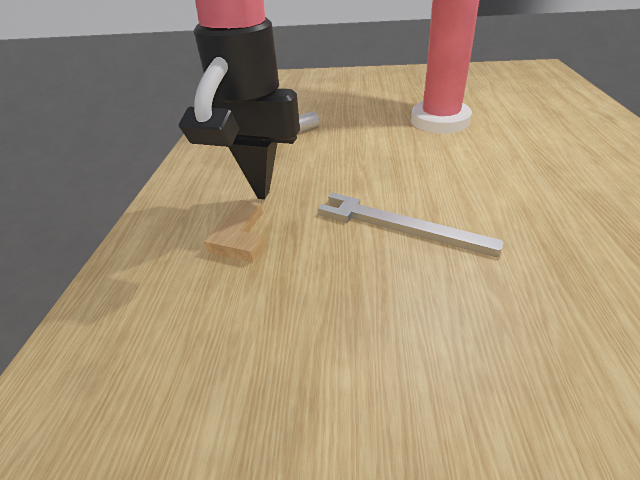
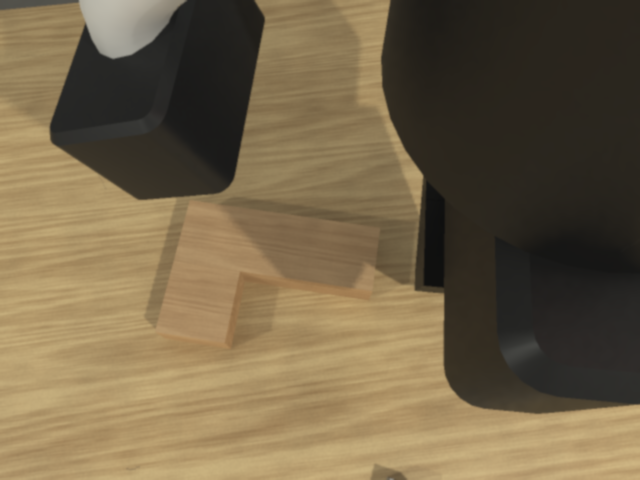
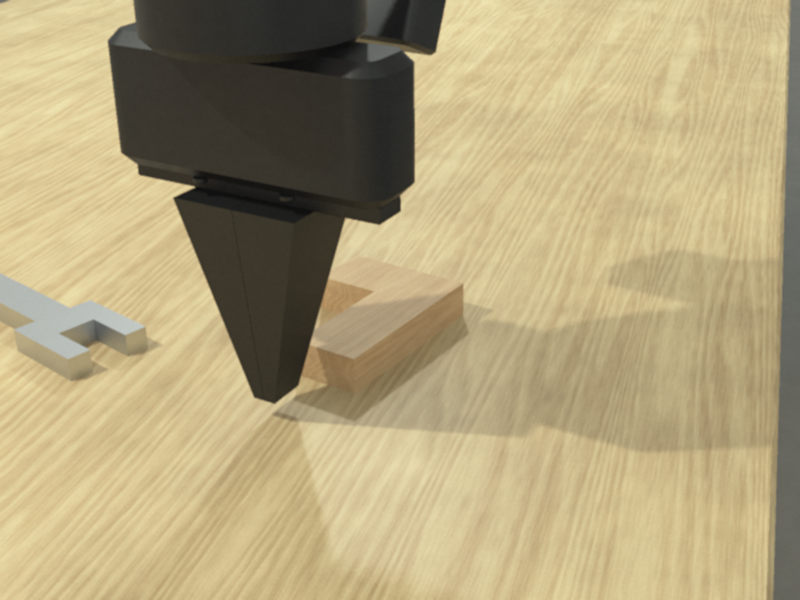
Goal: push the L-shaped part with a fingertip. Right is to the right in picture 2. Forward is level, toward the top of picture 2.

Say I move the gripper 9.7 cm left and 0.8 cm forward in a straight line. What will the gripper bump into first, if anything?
The L-shaped part
